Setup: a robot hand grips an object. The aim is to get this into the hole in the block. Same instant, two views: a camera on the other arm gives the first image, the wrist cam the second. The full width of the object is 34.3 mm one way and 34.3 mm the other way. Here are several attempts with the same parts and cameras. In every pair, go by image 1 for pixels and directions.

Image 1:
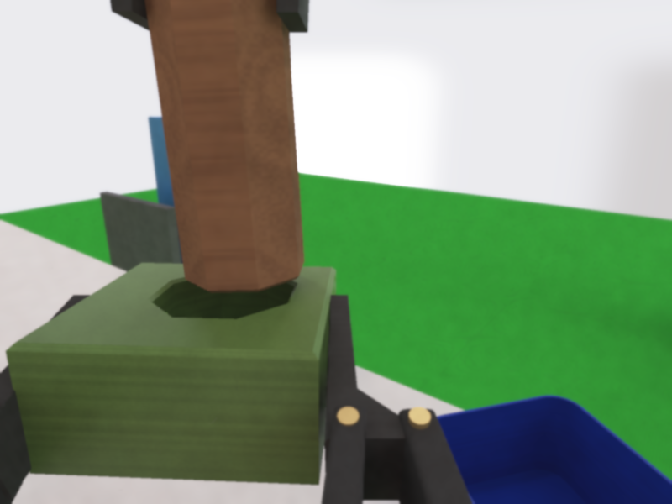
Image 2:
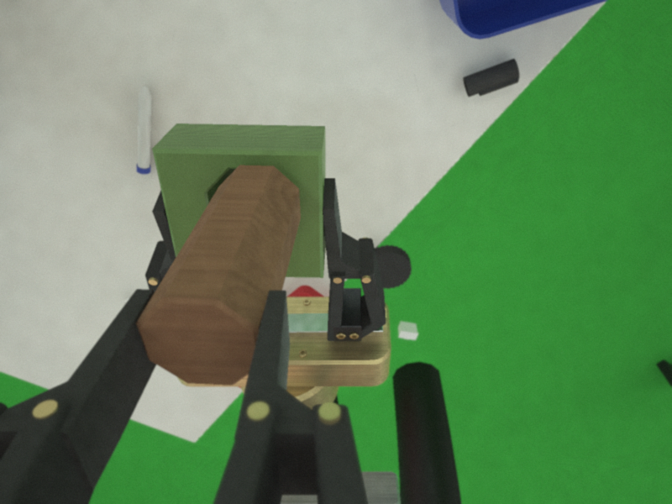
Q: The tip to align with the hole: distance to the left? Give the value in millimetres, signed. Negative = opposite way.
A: +6.6

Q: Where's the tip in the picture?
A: (247, 273)

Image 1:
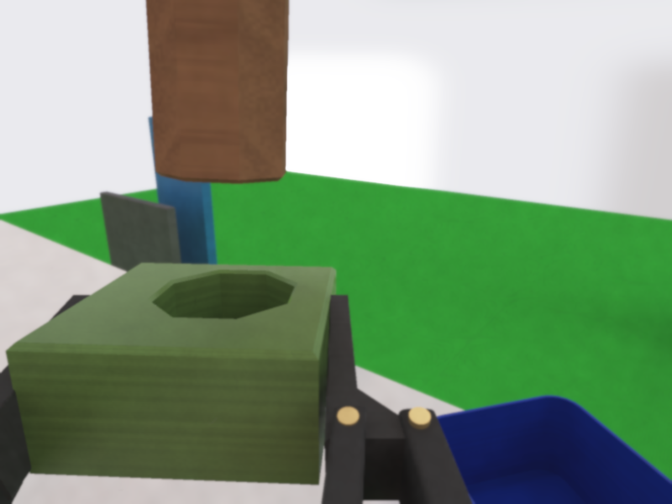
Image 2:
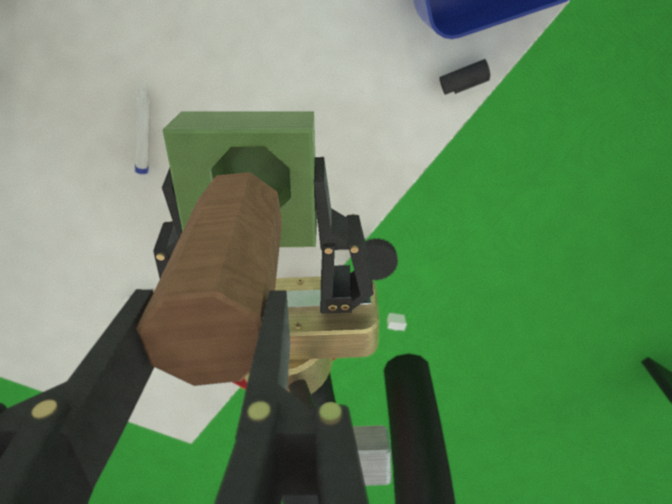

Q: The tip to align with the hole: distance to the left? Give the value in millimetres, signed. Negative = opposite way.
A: +1.4

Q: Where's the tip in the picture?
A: (224, 175)
